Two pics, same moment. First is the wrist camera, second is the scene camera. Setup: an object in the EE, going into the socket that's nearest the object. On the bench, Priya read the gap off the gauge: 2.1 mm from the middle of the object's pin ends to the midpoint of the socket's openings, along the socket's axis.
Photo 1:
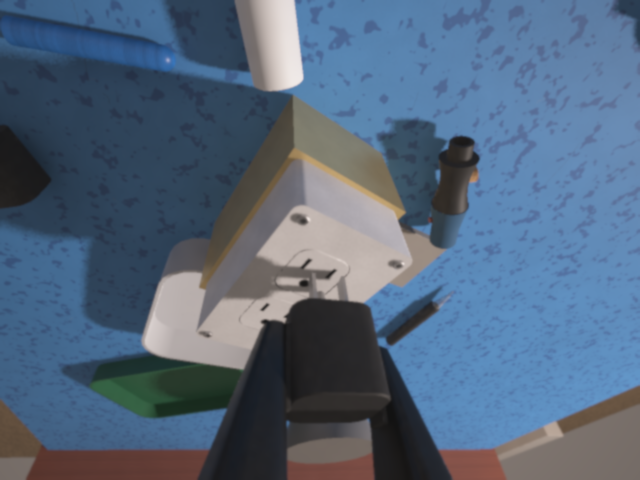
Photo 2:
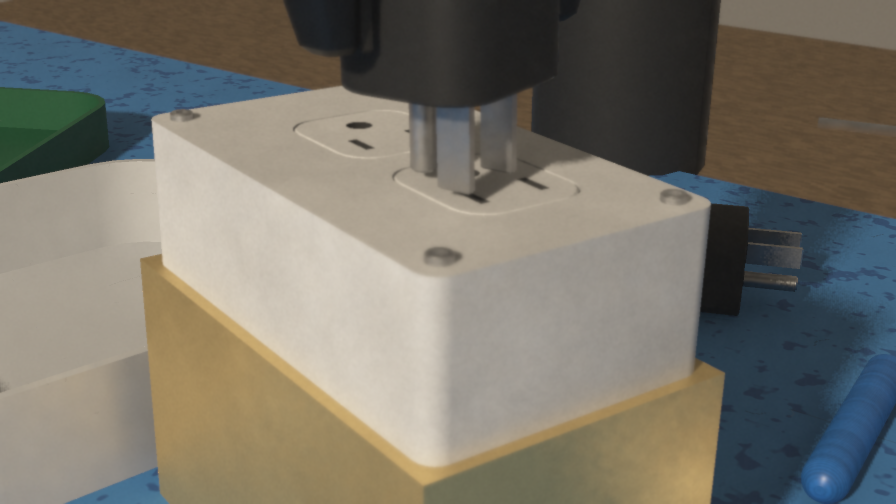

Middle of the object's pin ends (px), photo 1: (323, 285)
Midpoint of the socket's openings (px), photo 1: (311, 275)
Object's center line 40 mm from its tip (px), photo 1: (332, 379)
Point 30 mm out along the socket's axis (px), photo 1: (316, 340)
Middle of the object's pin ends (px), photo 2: (452, 175)
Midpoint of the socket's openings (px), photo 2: (485, 182)
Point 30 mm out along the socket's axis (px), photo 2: (490, 6)
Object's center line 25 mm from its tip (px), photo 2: (450, 27)
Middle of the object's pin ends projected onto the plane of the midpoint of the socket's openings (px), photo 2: (452, 186)
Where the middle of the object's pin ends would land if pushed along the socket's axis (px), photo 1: (322, 281)

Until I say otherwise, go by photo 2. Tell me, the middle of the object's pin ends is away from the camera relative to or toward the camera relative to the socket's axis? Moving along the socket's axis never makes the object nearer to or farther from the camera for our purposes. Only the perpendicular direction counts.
Toward

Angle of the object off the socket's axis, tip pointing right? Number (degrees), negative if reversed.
2

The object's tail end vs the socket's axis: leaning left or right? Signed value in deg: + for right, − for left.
-2

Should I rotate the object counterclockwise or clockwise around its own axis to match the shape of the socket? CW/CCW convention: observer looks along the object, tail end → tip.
Clockwise

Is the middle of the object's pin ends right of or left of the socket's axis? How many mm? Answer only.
Left, 5.6 mm

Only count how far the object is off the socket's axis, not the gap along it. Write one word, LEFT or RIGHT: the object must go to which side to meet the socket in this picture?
RIGHT
